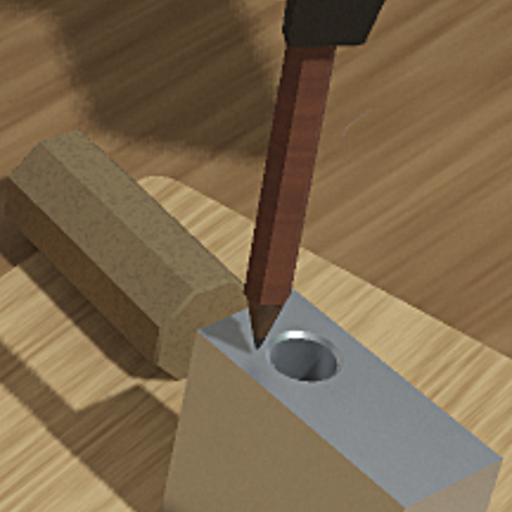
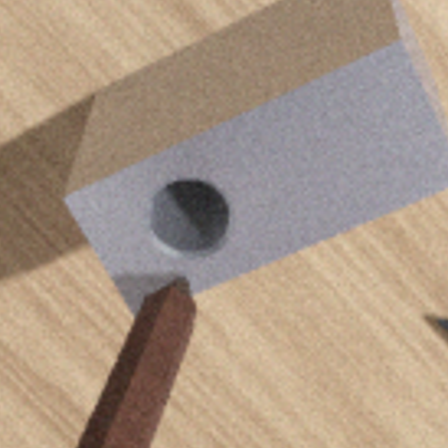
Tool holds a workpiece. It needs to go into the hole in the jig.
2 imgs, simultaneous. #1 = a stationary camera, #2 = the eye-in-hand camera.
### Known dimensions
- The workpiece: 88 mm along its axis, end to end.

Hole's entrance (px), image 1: (304, 356)
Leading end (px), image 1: (257, 348)
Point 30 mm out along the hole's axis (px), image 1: (330, 245)
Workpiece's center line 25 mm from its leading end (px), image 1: (275, 247)
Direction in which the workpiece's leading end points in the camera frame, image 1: [-0.06, 0.81, 0.58]
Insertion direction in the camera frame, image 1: [-0.06, 0.73, 0.69]
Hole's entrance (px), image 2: (188, 218)
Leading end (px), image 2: (184, 276)
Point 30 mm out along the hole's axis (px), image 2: (179, 299)
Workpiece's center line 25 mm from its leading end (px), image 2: (156, 343)
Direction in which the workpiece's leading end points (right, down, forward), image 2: [0.27, -0.47, 0.84]
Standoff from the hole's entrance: 2.3 mm
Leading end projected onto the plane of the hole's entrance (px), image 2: (185, 270)
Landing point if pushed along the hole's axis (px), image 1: (255, 356)
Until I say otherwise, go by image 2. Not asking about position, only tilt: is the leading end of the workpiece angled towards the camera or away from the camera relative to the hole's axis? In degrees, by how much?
0 deg
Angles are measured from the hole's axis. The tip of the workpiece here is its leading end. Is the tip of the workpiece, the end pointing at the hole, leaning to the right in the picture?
Yes
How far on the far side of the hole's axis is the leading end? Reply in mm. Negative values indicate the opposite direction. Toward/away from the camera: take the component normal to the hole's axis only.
10.8
